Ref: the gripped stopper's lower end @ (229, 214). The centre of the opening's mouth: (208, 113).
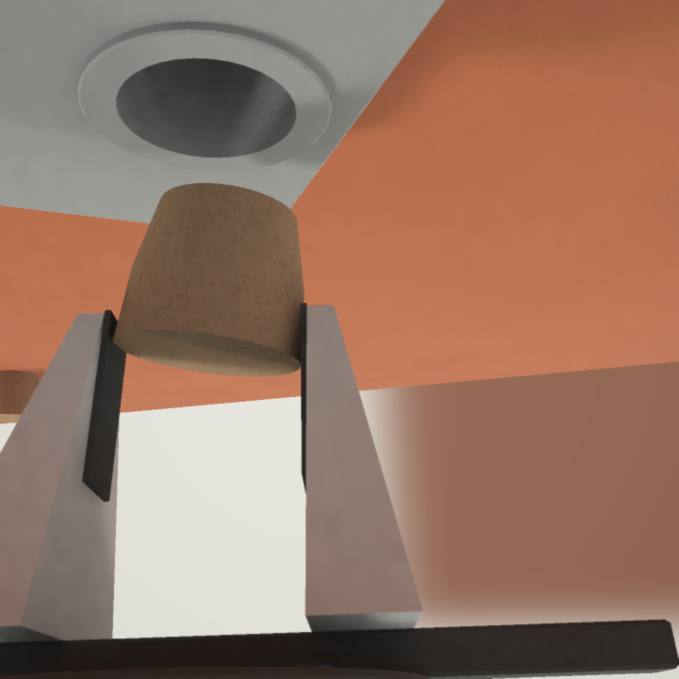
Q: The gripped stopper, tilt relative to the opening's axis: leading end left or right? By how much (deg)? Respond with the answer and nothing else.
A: Right, 7°
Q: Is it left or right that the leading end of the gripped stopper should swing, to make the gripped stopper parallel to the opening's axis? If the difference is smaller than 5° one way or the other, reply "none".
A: Left
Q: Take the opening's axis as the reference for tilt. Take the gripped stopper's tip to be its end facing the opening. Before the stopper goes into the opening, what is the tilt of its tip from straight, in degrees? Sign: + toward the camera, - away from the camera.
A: +2°
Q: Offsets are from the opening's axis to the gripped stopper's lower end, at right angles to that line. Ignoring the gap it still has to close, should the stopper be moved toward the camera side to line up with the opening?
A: Yes
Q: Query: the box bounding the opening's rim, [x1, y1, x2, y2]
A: [116, 58, 296, 157]
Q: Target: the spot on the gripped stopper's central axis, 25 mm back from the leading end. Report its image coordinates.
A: (209, 353)
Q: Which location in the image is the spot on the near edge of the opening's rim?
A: (207, 58)
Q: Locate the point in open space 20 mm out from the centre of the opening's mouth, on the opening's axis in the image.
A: (206, 223)
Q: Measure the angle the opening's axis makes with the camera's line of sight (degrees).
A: 58°
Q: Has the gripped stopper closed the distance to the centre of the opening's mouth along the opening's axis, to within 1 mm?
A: No
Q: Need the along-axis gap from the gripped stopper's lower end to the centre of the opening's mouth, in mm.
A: 14.3 mm
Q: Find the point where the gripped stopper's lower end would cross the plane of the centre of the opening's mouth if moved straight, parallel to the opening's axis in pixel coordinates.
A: (229, 141)
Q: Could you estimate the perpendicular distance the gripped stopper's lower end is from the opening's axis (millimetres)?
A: 9.3 mm
